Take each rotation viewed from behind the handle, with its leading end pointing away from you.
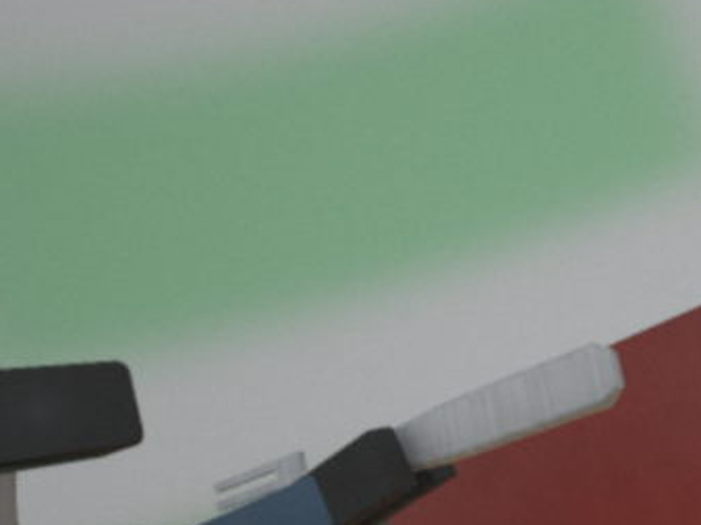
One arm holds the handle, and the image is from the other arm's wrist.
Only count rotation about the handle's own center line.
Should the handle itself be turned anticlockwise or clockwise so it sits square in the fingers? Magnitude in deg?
Clockwise, 9°
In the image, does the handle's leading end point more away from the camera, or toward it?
Toward
